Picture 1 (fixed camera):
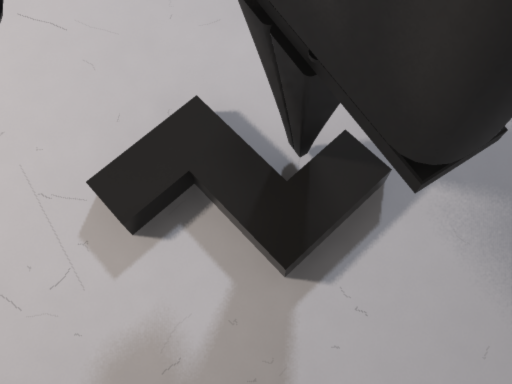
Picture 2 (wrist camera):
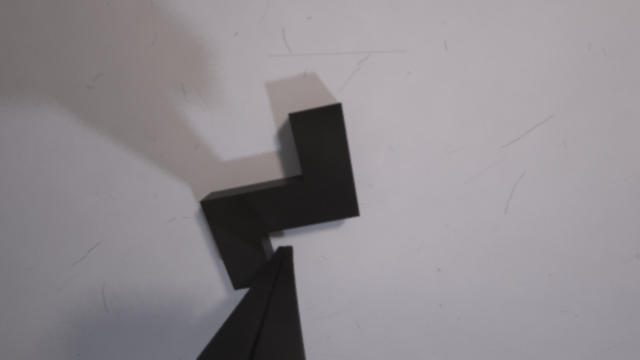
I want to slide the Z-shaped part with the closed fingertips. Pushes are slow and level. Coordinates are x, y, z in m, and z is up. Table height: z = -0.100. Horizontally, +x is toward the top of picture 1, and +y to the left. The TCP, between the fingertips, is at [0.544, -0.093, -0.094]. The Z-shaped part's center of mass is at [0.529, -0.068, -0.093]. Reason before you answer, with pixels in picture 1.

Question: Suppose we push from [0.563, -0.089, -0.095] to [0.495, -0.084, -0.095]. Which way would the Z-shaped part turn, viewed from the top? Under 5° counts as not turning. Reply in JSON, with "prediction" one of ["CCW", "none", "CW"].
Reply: Center of mass: [238, 182]
Path: [287, 111] to [279, 265]
Looking along the push, its line passes 0.019 m left of the center of mass.
Pushing on the left turns it clockwise.
Answer: {"prediction": "CW"}
